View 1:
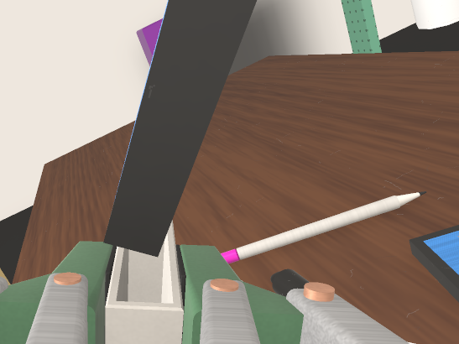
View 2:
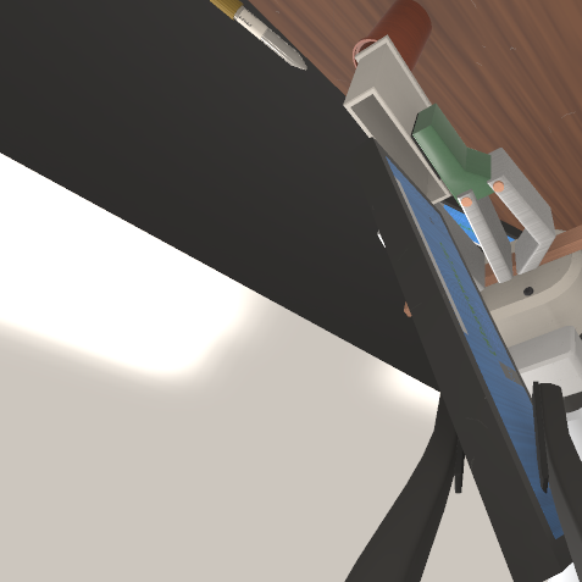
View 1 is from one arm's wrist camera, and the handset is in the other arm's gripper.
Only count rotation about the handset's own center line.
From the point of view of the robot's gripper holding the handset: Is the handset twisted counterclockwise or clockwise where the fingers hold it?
Counterclockwise
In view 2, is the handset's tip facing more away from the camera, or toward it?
Away
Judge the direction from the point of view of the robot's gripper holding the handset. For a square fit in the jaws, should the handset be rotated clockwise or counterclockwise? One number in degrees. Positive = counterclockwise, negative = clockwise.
-23
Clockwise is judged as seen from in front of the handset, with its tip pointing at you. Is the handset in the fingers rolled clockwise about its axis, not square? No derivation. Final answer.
Yes
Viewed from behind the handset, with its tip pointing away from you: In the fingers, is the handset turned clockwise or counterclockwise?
Counterclockwise
